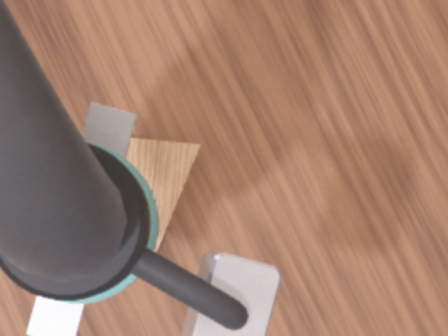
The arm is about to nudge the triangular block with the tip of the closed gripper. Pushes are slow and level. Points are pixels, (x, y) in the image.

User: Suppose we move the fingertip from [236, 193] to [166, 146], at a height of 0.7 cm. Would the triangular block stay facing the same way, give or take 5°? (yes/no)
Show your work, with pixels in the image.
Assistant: In the image, it goes mostly left.
The center of mass is at [157, 185].
The push's line passes above the center of mass.
Pushing left, above the center of mass, turns it counterclockwise.
Answer: no
